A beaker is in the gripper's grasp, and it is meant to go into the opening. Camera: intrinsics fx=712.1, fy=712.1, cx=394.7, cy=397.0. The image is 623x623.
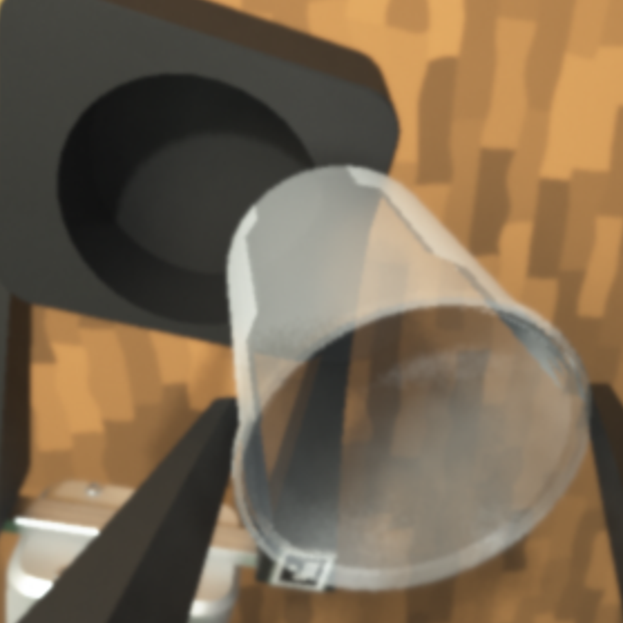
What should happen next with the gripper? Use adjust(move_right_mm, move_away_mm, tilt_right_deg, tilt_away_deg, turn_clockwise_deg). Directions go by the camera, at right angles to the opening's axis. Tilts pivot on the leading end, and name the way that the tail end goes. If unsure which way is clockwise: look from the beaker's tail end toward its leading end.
adjust(-29.3, -6.7, -9, 3, 0)

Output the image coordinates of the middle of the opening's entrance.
(195, 212)

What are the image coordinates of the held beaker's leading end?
(337, 273)

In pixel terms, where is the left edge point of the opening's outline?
(57, 190)

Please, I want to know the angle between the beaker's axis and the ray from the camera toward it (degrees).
27.5

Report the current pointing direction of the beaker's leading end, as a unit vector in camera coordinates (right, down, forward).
[-0.26, -0.57, 0.78]

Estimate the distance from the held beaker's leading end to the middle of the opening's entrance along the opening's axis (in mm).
3.8

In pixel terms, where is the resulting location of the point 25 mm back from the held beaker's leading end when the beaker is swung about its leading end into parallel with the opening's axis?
(341, 337)

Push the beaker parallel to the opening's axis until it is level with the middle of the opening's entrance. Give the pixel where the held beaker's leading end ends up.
(337, 265)

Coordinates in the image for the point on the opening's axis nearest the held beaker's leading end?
(192, 220)
